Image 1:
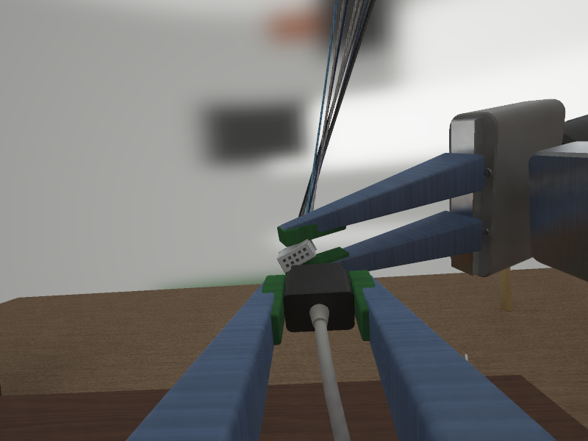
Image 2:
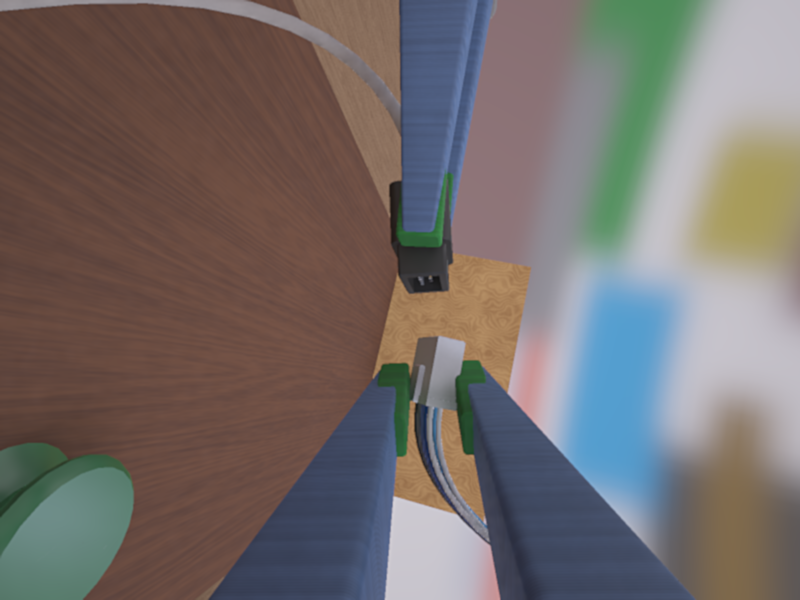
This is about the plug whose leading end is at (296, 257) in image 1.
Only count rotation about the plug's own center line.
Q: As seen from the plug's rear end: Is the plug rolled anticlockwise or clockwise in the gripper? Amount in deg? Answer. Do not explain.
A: Clockwise, 21.8 degrees
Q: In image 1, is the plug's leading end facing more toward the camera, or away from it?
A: Toward
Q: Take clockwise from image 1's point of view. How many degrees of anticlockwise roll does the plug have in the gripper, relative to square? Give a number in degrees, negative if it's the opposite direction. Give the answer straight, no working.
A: +21.8
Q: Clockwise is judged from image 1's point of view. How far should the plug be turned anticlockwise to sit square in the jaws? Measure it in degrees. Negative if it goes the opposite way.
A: -21.8
